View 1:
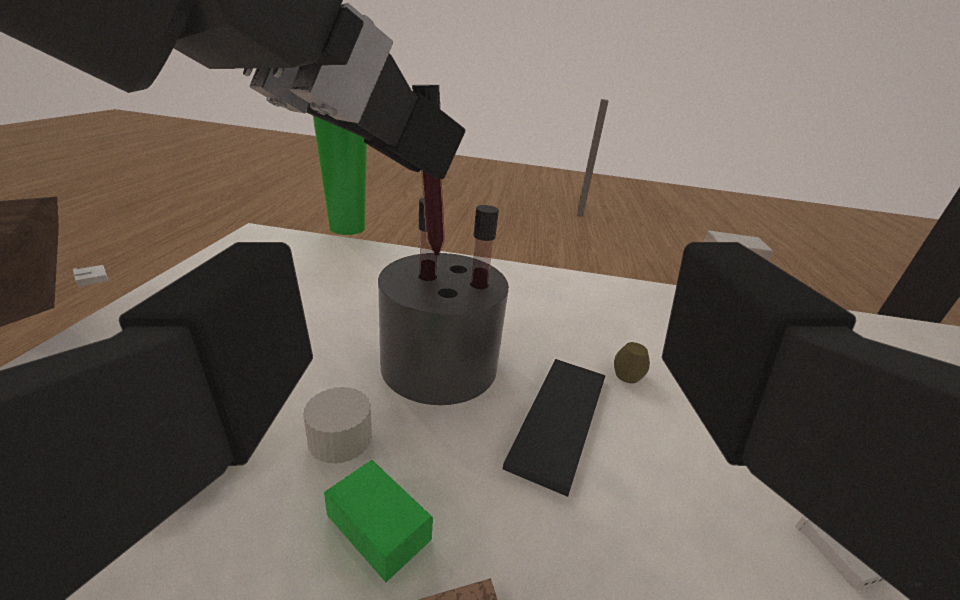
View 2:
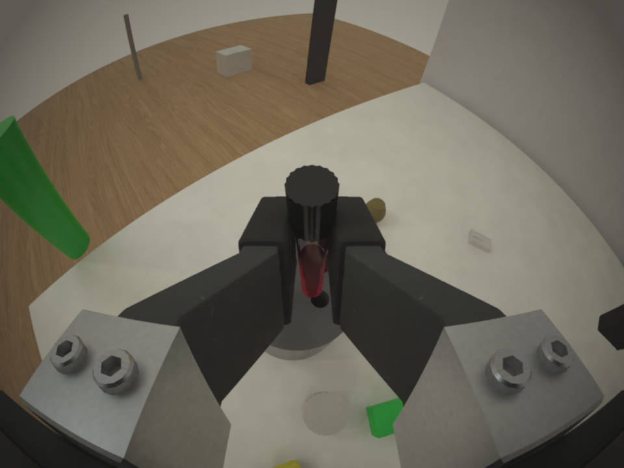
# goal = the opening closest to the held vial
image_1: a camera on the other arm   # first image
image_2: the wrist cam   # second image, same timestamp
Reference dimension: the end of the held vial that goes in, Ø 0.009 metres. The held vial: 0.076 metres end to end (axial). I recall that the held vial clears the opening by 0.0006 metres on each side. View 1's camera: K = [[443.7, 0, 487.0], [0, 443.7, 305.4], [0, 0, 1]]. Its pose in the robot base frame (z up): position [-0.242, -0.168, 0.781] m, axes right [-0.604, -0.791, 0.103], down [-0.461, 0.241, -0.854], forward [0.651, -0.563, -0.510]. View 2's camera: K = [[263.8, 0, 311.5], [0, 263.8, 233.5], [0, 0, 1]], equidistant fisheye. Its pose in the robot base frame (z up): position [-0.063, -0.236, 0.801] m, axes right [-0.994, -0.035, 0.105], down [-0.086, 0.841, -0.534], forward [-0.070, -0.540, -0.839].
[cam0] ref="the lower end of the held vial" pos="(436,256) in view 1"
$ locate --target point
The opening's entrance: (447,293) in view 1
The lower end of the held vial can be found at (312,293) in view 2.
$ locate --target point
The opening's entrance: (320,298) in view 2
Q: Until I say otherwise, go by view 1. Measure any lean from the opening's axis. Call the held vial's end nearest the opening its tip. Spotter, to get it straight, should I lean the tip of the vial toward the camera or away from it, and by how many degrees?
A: Away from the camera, 3°

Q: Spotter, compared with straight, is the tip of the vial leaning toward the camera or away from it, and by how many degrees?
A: Toward the camera, 3°

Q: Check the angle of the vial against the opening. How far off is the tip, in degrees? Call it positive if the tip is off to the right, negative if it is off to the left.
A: +6°

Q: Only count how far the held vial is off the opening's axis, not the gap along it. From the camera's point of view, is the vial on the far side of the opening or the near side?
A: The far side

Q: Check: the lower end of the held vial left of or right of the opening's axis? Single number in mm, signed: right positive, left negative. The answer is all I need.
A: -7

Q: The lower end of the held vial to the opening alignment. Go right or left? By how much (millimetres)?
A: 7 mm right
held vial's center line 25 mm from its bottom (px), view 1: (433,206)
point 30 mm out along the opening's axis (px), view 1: (451,238)
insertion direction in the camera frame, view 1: [-0.10, 0.85, 0.51]
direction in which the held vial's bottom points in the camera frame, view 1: [0.01, 0.88, 0.47]
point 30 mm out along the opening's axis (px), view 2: (329,276)
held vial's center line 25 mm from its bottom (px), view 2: (312,273)
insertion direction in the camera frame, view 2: [-0.11, 0.53, 0.84]
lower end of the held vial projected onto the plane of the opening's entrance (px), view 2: (308,304)
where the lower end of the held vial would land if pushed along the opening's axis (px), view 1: (435,289)

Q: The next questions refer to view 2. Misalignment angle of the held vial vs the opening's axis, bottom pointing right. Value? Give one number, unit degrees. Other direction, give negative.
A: 5

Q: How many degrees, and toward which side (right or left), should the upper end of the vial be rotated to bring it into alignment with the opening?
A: 5° to the right
